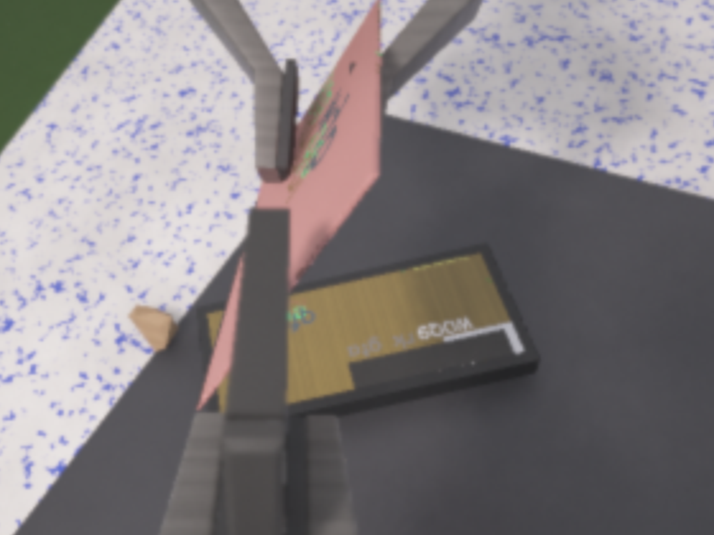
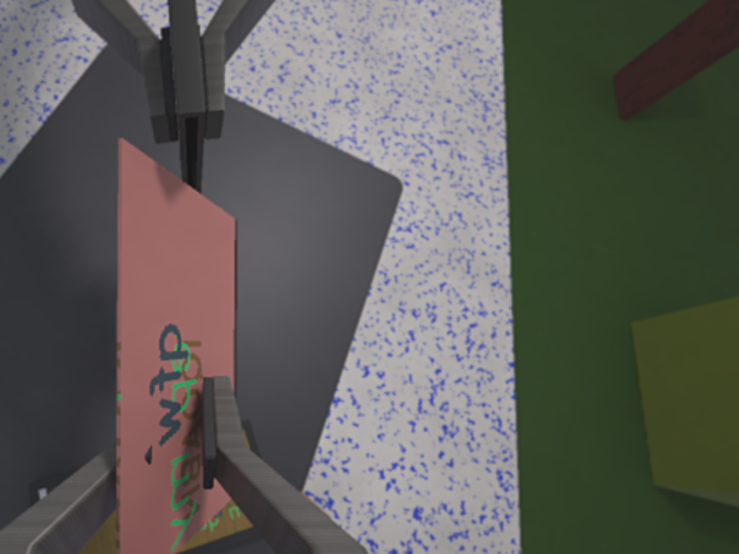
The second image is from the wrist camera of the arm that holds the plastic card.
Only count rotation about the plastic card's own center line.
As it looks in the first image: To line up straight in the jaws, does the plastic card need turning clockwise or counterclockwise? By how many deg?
Counterclockwise, 29.7°
